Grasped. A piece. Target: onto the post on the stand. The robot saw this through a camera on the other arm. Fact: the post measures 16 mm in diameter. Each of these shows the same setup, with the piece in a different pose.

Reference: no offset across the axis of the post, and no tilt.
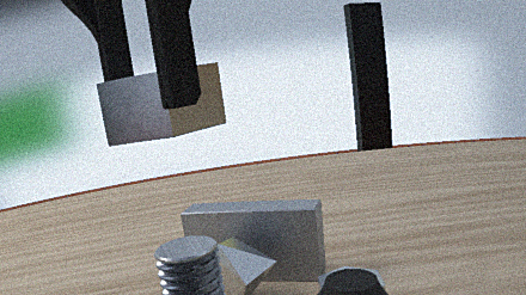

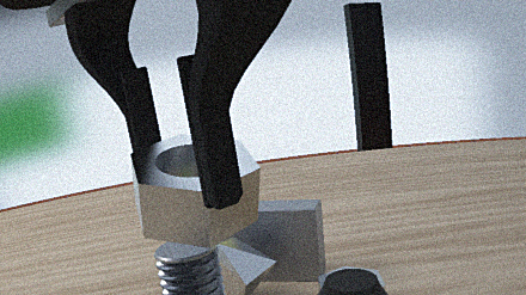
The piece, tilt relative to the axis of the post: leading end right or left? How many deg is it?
left, 6.3°

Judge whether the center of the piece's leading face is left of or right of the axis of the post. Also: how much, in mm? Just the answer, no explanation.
right, 3.7 mm

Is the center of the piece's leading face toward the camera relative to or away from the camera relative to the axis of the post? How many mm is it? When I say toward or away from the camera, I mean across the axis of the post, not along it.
toward, 2.6 mm
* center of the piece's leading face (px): (194, 212)

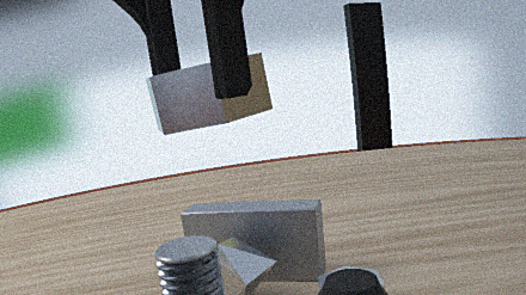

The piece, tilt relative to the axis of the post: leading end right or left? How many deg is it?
right, 4.1°

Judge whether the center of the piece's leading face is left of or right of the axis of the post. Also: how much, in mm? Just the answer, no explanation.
right, 11.7 mm

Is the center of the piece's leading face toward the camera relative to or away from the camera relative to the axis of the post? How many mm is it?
away, 7.1 mm
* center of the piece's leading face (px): (213, 119)

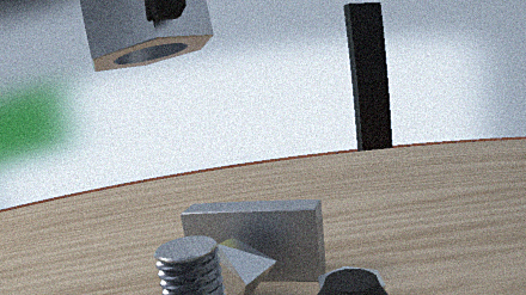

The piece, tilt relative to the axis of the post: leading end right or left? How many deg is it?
right, 2.6°

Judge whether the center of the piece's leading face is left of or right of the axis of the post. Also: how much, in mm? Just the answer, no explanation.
right, 0.1 mm

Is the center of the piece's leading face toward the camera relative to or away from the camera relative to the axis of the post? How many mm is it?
toward, 0.1 mm
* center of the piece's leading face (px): (150, 53)

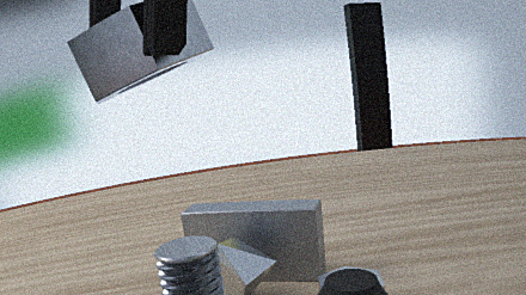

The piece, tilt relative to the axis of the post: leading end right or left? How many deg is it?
right, 14.8°

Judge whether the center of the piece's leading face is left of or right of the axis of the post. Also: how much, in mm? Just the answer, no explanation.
left, 0.5 mm

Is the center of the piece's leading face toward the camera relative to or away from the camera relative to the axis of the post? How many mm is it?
toward, 5.4 mm
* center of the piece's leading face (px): (152, 77)

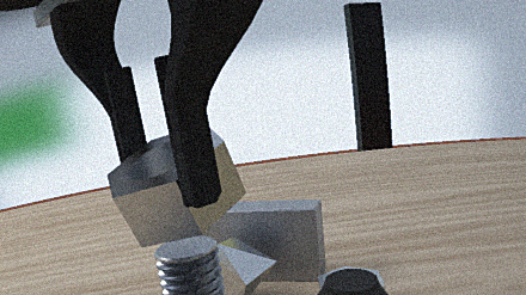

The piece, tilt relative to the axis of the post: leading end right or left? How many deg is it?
right, 14.9°

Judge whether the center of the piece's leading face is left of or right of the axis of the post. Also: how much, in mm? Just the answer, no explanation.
right, 2.1 mm

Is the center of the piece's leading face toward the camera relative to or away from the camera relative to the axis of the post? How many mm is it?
toward, 2.8 mm
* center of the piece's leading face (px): (186, 207)

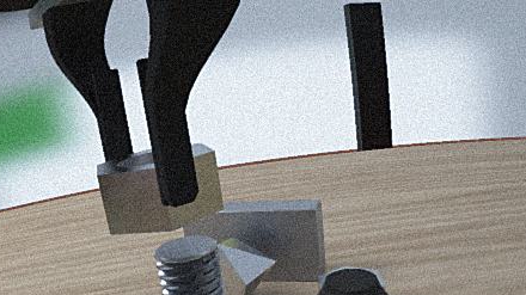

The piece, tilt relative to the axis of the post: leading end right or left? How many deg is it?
0.0°

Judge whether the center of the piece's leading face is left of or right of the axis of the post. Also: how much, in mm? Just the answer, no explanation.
left, 3.5 mm

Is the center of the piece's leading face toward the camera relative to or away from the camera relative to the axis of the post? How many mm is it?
toward, 1.1 mm
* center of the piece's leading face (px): (163, 213)

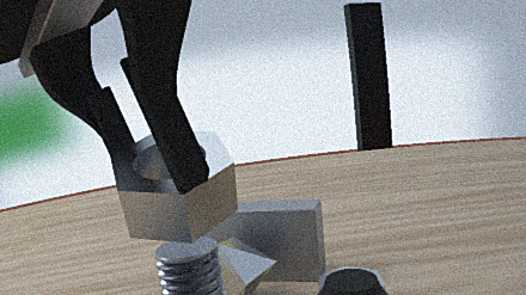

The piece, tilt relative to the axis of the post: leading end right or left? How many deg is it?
left, 0.2°

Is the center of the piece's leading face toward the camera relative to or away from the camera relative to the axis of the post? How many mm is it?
away, 2.8 mm
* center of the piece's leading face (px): (177, 206)
